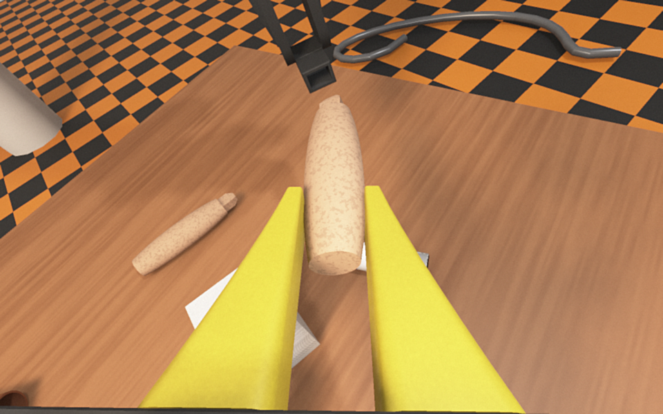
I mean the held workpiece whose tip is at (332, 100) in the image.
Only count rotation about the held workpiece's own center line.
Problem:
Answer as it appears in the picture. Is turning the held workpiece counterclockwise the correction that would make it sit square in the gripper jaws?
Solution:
no
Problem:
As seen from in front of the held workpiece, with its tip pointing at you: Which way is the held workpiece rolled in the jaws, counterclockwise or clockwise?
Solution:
clockwise
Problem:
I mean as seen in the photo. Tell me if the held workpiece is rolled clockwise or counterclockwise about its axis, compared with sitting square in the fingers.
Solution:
counterclockwise
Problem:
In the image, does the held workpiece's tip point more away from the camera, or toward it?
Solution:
away
